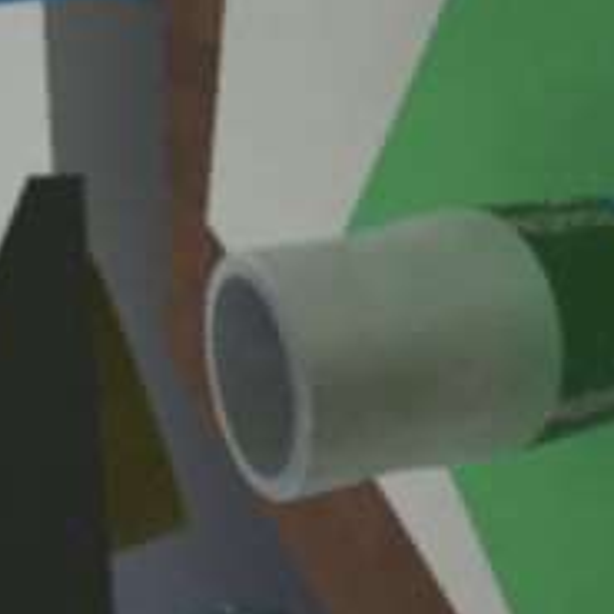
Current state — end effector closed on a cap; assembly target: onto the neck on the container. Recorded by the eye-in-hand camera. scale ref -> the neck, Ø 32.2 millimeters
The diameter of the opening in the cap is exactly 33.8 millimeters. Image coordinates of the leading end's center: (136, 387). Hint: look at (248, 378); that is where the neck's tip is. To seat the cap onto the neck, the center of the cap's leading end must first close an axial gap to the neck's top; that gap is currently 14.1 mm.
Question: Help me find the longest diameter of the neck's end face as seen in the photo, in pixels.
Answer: 244 px
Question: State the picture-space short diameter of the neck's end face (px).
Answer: 87 px
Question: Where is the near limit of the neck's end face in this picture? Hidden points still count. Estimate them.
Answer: (297, 369)
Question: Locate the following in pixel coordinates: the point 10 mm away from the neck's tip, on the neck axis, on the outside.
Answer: (174, 392)
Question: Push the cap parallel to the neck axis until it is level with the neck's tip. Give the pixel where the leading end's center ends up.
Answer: (241, 367)
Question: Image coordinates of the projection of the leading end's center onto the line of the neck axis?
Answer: (142, 398)
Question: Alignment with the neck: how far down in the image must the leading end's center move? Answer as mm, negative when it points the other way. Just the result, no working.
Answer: 1.5
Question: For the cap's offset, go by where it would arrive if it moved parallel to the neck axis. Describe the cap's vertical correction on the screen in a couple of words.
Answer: Move it down
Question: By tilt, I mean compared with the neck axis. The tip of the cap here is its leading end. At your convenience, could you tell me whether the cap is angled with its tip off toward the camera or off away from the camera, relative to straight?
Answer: Toward
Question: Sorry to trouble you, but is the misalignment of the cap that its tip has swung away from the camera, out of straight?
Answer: No
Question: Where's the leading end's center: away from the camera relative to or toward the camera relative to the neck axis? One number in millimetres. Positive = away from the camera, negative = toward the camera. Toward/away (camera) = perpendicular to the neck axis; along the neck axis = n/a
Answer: 2.0
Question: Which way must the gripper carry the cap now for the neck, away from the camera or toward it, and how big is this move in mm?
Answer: Toward the camera, 2.0 mm.
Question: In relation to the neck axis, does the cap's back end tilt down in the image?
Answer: Yes
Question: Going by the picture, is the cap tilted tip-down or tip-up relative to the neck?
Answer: tip-up
